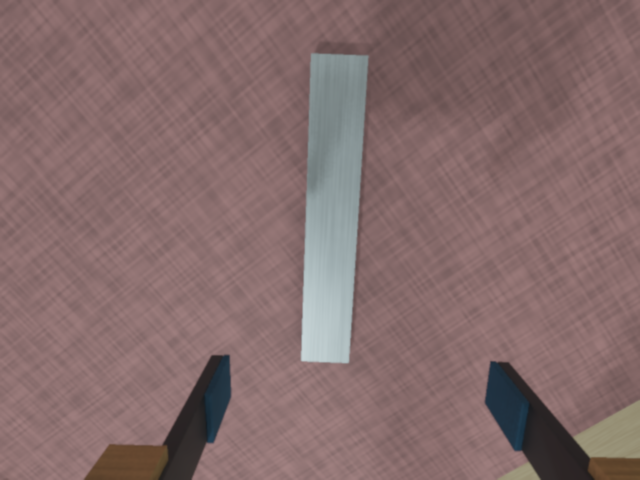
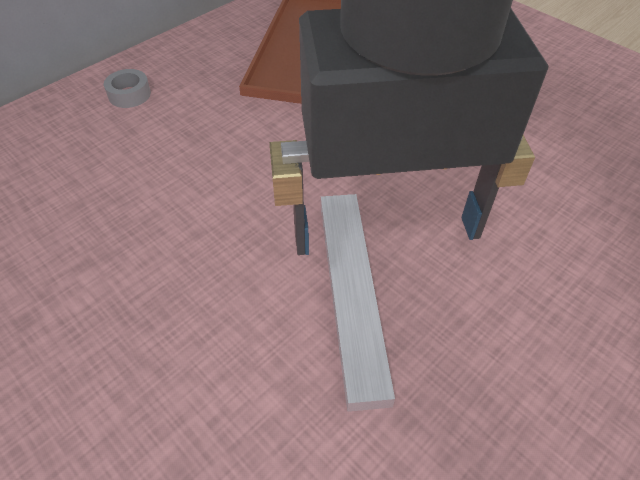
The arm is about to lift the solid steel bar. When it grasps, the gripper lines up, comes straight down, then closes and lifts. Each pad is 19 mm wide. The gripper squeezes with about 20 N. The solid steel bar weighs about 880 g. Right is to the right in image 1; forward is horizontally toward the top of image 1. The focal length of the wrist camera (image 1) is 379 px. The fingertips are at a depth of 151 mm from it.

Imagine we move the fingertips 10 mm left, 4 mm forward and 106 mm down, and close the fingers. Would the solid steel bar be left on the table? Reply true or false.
true

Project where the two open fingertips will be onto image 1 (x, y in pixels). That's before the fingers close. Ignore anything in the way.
(254, 277) and (406, 281)

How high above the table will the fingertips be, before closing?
23 mm

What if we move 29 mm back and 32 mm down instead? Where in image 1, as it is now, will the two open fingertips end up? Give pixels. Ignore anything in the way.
(249, 389) and (454, 394)

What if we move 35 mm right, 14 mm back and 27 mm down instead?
(318, 369) and (533, 374)
